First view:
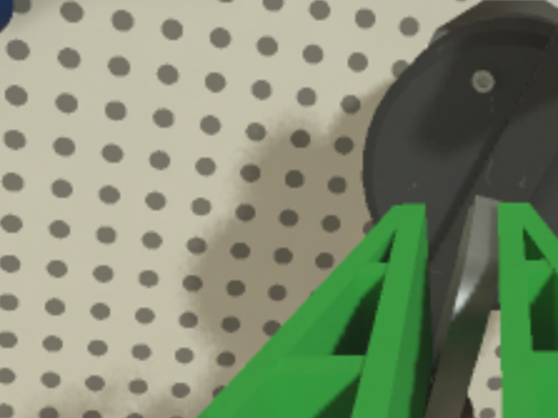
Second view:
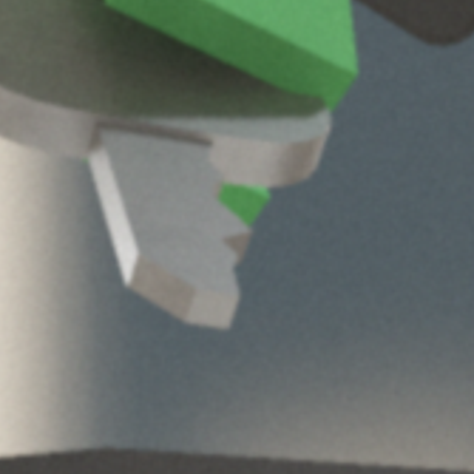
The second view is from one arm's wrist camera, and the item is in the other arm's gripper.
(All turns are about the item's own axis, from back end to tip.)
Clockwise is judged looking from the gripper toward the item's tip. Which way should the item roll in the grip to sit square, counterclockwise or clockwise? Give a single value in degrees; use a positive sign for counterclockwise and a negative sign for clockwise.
15.9

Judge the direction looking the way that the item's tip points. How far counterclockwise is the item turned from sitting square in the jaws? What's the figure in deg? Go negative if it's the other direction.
-15.9

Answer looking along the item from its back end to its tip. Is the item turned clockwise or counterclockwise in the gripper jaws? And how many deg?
15.9° clockwise
